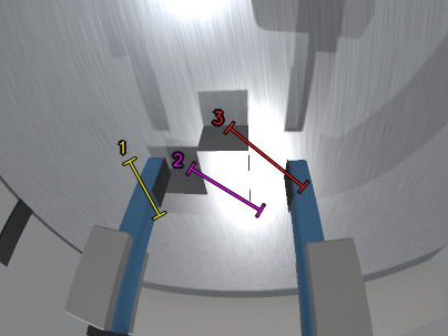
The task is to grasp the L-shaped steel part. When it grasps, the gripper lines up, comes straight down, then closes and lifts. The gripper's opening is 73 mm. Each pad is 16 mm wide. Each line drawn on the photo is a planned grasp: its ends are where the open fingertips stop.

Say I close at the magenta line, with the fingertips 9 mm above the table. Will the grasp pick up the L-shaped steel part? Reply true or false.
true
